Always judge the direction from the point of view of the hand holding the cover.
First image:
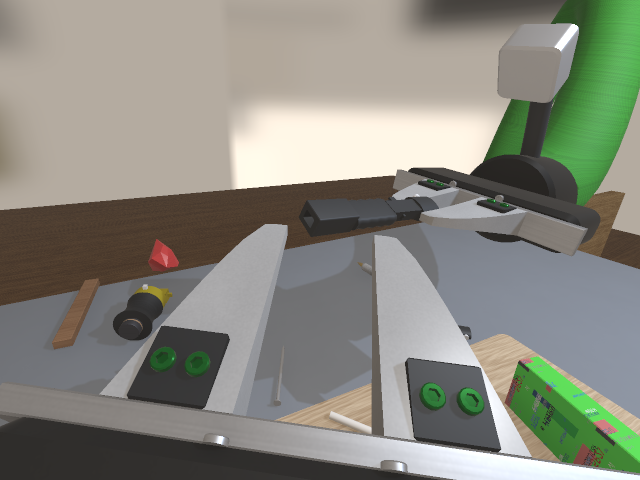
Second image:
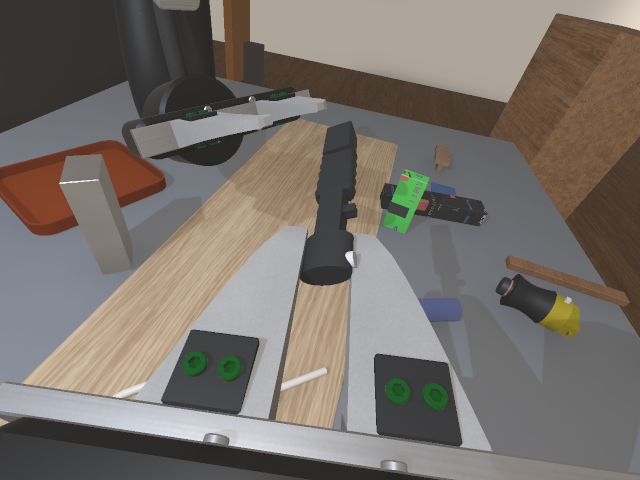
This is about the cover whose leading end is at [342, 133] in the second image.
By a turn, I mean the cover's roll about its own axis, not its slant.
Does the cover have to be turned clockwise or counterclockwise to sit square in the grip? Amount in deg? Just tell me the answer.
Clockwise, 24 degrees
